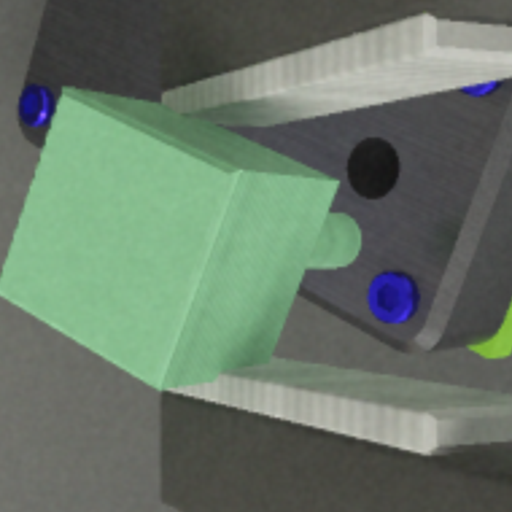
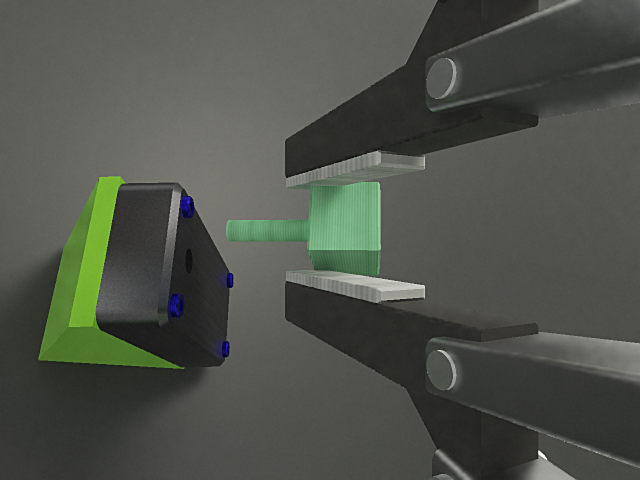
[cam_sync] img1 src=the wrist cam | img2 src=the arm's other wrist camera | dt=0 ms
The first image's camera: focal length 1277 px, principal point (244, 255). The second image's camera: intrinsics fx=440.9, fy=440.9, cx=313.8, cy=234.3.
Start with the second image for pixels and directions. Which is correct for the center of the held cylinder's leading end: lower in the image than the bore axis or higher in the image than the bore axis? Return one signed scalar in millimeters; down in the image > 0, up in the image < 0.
-7.2
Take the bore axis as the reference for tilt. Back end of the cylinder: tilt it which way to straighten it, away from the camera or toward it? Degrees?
Away from the camera, 8°
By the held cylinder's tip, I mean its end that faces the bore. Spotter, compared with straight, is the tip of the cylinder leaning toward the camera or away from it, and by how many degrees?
Away from the camera, 8°
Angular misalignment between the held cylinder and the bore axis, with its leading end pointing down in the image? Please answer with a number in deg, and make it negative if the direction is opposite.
-1
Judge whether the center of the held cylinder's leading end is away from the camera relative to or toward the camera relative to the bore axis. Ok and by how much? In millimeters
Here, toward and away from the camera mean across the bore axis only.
toward, 2.8 mm
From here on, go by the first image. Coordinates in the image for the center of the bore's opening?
(372, 168)
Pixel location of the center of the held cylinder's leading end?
(336, 240)
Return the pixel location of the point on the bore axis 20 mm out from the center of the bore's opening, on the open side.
(251, 160)
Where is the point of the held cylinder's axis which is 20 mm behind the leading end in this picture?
(224, 237)
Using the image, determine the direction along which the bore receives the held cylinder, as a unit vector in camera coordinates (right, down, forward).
[0.62, -0.02, 0.78]
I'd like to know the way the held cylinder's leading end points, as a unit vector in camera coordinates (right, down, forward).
[0.51, 0.00, 0.86]
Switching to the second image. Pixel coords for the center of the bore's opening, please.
(189, 261)
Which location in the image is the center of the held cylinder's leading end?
(229, 230)
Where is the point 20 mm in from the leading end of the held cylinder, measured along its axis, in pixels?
(311, 230)
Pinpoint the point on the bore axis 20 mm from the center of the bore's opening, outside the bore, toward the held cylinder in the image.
(270, 259)
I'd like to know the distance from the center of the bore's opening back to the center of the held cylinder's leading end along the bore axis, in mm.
10.5 mm
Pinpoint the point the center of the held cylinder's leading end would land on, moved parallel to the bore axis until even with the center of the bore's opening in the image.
(185, 231)
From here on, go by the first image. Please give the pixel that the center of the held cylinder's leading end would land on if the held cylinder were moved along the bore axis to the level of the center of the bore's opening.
(395, 239)
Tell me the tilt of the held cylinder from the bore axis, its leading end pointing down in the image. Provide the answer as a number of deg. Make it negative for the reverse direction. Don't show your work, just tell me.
1
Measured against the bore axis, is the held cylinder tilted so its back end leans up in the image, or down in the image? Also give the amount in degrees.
up, 1 degree
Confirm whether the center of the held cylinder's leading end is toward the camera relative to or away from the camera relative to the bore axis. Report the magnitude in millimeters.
toward, 3.0 mm
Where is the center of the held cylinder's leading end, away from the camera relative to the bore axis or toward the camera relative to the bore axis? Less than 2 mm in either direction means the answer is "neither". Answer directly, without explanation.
toward
